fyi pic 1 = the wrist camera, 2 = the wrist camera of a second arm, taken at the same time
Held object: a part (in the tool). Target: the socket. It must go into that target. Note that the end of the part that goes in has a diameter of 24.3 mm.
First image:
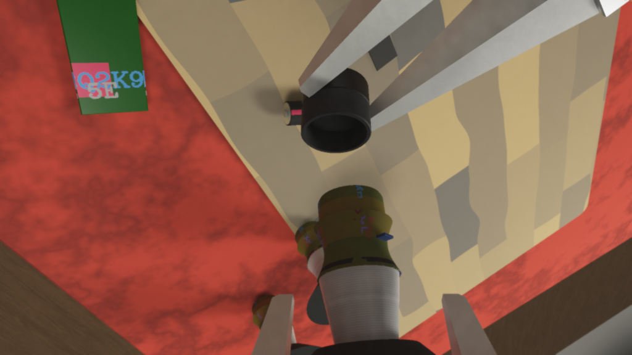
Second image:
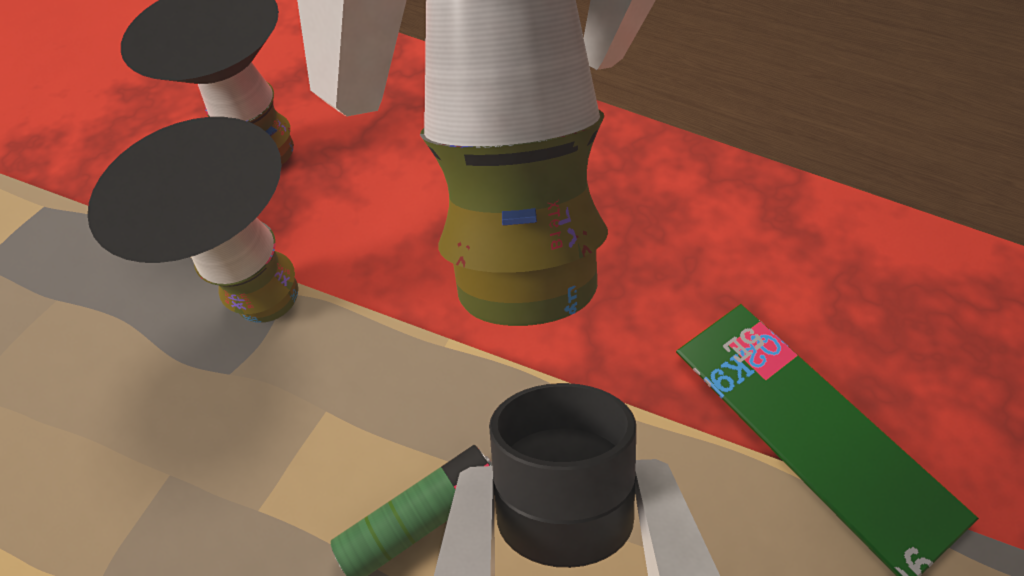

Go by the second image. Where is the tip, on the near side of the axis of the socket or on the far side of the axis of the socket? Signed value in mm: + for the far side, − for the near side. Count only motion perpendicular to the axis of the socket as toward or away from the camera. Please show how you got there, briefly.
The second image: tip at [528, 292], socket at [562, 420]
The first image: tip at [349, 200], socket at [335, 134]
Let g be the gap along the axis, d the offset away from the second image's camera, and s the offset to the right in the second image
s ≈ -5.3 mm
In the second image it looks 22.0 mm out along the axis: 0.82 g + 0.57 d + 0.01 s = 22.0
In the first image it looks 4.9 mm across the axis (right is positive): -0.77 d - 0.64 s = 4.9
Solving: g = 28.3 mm, d = -2.0 mm
Answer: -2.0

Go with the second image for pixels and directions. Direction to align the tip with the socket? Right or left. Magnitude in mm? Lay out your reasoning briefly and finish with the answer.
Tip at [528, 292], socket at [562, 420]
Gap along the axis ≈ 28.3 mm
Pushed straight in, it lands at [534, 427]
Its miss has a component of 27.7 px left
Scale that way ≈ 5.19 px/mm
Offset = 27.7 / 5.19 = 5.3 mm
Answer: right, 5.3 mm

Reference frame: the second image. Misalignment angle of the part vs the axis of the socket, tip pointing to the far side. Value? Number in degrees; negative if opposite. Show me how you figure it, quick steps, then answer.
If it were straight, the part would be seen about 66° from end-on
It's seen about 63° from end-on
Its tail end leans 66 - 63 = 3° to the near side, so its tip points to the far side
Answer: 3

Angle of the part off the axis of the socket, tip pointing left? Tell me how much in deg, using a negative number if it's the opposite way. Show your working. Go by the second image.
Tip at [528, 292]
30 mm back along its center line: [511, 119]
If it were straight, that would be at [519, 116]
The difference has a component of 7.9 px left
At about 6.45 px/mm, that's 7.9 / 6.45 = 1.2 mm
Its tail end leans asin(1.2 / 30) = 2° that way, so its tip points right
Answer: -2

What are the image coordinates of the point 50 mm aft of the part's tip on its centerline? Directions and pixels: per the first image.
[366, 343]

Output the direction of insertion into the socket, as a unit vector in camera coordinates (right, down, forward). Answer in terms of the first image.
[0.02, -0.87, 0.49]

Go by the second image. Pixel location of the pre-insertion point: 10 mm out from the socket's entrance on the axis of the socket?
[560, 376]

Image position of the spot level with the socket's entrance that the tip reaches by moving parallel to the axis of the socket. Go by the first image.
[348, 138]

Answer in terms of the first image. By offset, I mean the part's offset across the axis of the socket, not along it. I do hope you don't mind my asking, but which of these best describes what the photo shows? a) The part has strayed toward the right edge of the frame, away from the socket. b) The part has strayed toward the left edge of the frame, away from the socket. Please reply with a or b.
a
